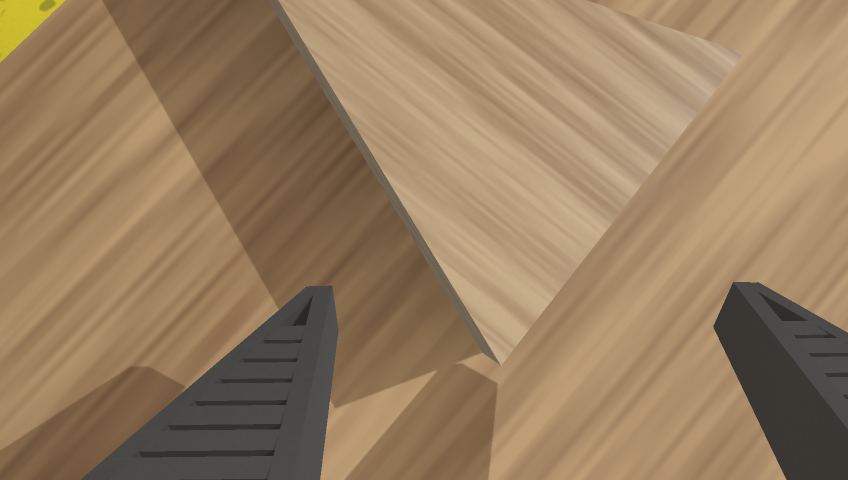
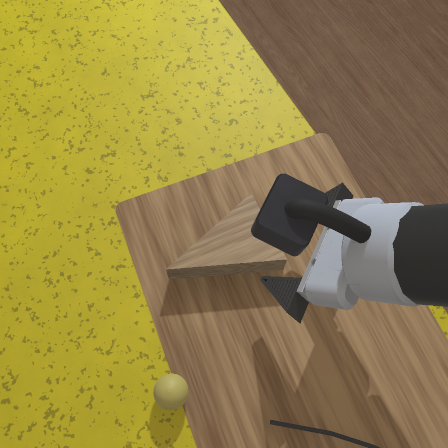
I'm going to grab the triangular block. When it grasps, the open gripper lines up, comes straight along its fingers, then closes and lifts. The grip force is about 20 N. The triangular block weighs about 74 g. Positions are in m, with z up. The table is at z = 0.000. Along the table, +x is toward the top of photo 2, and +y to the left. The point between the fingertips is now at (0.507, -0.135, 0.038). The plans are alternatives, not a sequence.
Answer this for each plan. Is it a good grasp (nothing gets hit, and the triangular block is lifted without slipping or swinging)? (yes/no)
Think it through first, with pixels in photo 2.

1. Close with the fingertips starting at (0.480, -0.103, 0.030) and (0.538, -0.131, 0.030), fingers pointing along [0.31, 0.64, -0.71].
Open fingertips: (244, 279) and (273, 220)
Their height above the table: 0.030 m
Way in: clear.
The fingers overlap it by 0.006 m from their tips.
They meet a corner or a slope.
That's too steep for friction to hold.
Answer: no

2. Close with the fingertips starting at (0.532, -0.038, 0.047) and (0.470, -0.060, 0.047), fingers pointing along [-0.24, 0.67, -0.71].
Open fingertips: (174, 219) and (196, 283)
Their height above the table: 0.047 m
Way in: clear.
Between the pads: nothing. They close 0.017 m short of it.
Answer: no
